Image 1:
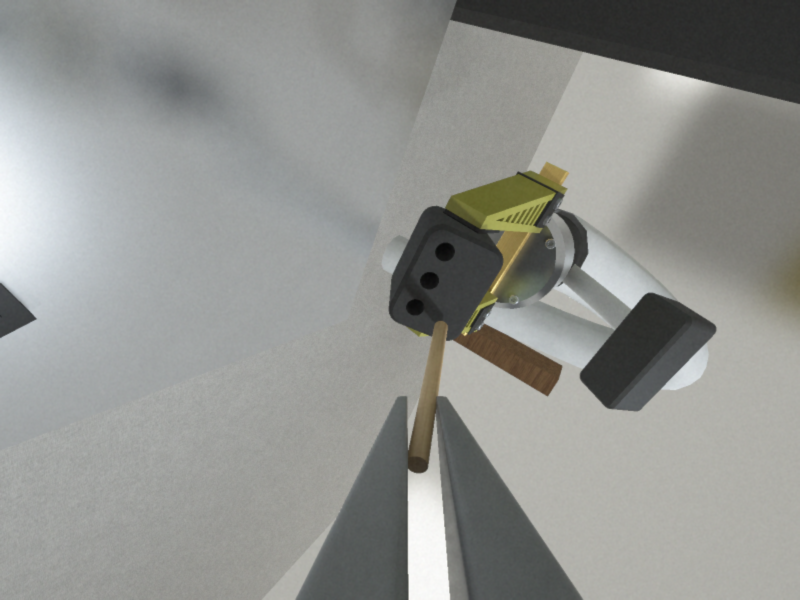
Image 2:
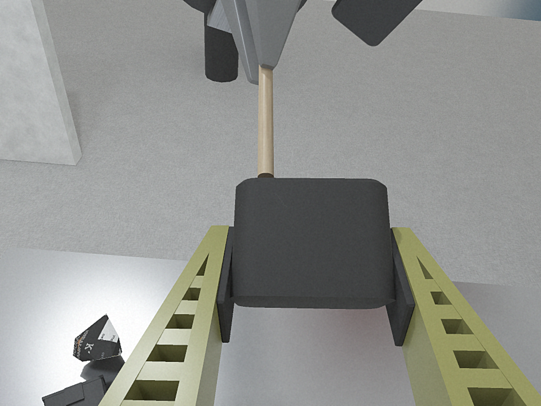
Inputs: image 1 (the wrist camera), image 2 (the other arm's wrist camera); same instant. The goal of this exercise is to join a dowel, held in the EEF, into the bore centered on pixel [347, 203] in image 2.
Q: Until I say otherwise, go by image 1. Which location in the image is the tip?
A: [440, 326]

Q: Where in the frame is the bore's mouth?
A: [445, 252]

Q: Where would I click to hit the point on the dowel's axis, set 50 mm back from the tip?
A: [419, 449]

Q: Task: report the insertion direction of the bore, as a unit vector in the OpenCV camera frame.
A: [0.01, -0.44, 0.90]

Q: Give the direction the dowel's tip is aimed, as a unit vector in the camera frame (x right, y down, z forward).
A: [0.18, -0.39, 0.90]

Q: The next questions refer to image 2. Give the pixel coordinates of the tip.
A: [265, 177]

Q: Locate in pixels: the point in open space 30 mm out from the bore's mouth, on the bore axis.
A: [342, 105]

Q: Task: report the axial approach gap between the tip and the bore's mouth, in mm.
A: 3 mm

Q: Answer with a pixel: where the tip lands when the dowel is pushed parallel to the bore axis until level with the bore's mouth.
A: [265, 189]

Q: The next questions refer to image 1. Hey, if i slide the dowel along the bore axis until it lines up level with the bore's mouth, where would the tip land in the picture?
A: [440, 321]

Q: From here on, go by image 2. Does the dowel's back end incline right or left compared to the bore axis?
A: Left

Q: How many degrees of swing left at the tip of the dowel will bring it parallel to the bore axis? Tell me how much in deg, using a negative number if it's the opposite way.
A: +2

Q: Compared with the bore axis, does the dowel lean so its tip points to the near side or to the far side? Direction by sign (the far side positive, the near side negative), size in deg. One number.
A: -10

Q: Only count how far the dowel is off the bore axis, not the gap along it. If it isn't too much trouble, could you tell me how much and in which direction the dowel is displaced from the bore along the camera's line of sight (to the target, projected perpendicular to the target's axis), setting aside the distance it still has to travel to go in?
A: 11 mm toward the camera

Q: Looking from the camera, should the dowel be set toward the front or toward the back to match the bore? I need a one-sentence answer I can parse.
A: It should be set toward the back.

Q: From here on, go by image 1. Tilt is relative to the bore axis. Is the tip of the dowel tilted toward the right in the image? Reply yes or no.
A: yes
